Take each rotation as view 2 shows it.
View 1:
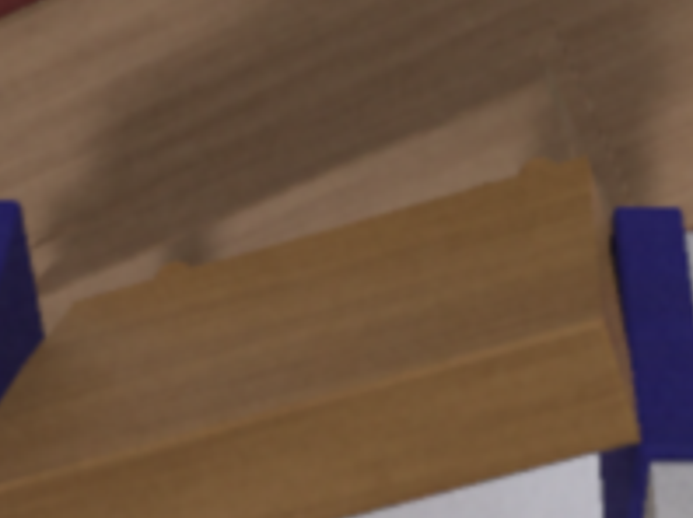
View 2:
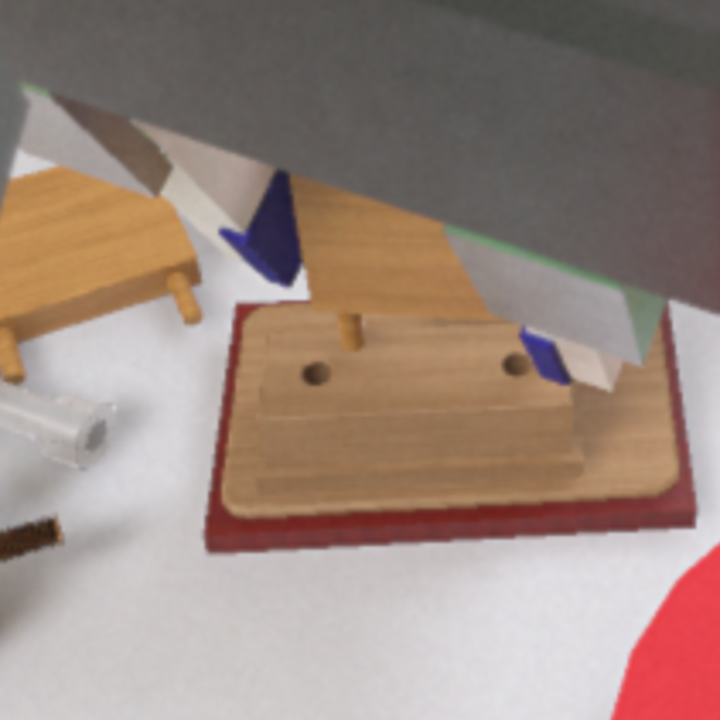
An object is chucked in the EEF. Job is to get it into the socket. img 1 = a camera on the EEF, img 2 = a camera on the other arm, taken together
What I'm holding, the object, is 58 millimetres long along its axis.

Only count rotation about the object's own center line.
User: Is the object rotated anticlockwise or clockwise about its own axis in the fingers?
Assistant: Anticlockwise

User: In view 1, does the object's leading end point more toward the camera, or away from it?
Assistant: Away
